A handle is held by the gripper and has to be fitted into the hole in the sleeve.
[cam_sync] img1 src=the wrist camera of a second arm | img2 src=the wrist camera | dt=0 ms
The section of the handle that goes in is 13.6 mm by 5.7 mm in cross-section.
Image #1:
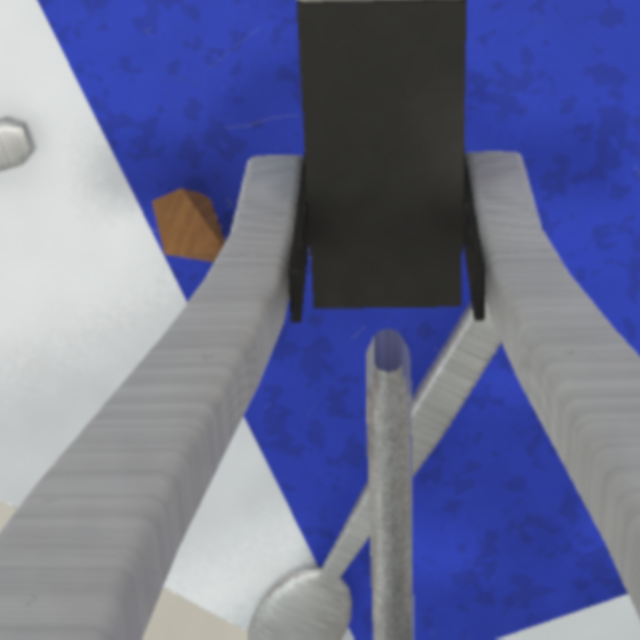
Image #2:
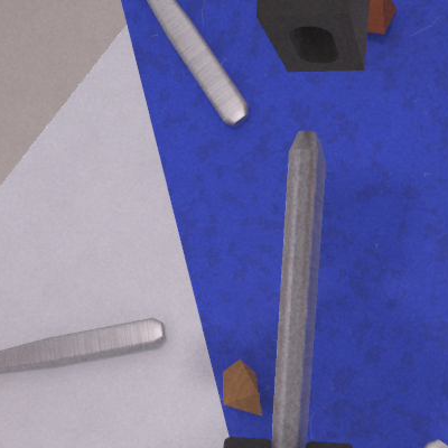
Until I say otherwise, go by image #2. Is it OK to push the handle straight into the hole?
Yes. It's lined up and straight, so slide it straight in.
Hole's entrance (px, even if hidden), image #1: [386, 244]
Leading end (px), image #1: [388, 349]
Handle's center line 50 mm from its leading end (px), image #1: [392, 618]
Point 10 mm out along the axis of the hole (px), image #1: [387, 311]
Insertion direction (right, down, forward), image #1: [-0.03, -0.89, -0.45]
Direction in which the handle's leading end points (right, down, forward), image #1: [-0.03, -0.89, -0.45]
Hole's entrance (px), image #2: [315, 46]
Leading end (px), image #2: [309, 137]
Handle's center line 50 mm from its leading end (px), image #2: [292, 393]
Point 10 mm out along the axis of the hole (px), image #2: [311, 102]
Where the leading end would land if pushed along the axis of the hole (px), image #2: [315, 46]
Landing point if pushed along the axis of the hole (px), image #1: [386, 243]
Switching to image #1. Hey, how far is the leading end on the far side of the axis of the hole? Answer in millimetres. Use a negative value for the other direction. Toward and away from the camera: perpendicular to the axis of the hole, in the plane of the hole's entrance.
0
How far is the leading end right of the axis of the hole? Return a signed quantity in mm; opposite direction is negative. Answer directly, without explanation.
0
